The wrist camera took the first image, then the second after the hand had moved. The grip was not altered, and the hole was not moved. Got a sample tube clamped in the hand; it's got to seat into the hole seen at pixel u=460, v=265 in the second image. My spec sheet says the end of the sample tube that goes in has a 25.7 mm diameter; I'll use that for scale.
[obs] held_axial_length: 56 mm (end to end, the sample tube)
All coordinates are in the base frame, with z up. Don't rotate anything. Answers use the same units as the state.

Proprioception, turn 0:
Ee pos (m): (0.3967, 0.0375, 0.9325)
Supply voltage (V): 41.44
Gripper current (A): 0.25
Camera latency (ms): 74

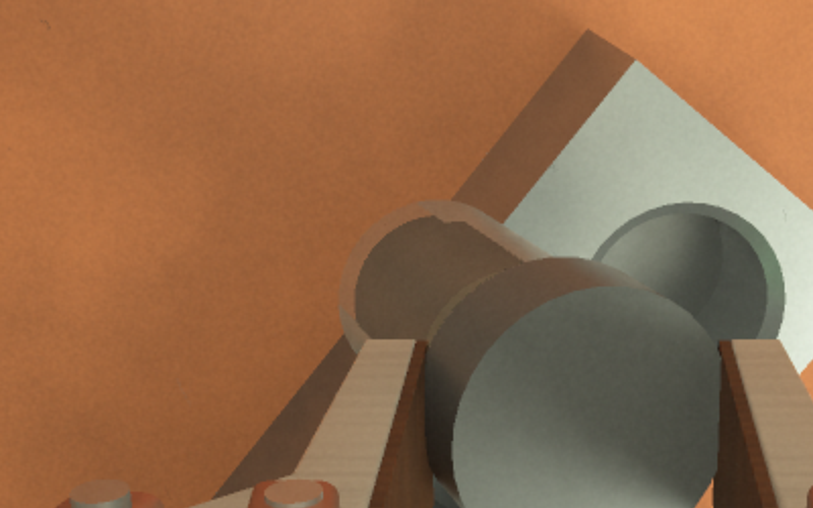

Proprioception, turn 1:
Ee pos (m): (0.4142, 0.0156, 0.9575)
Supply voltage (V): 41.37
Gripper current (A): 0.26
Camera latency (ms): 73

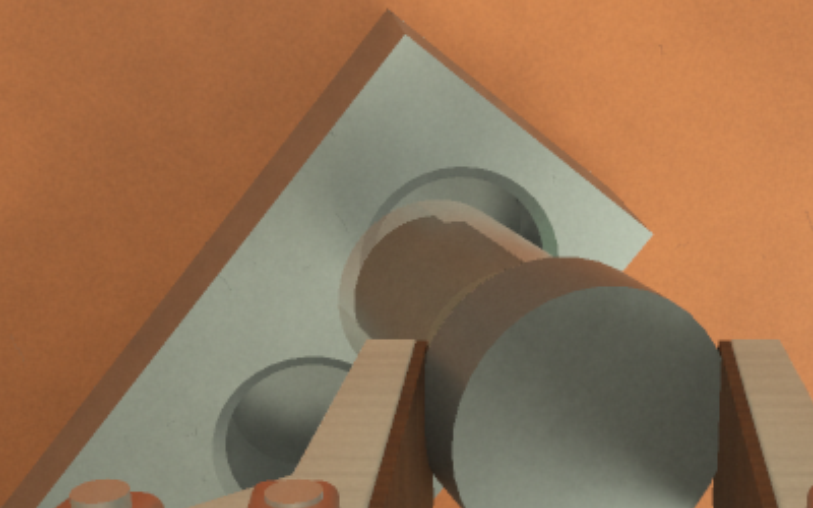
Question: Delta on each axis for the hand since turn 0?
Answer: (0.0175, -0.0219, 0.0250)
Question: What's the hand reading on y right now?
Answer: 0.0156 m
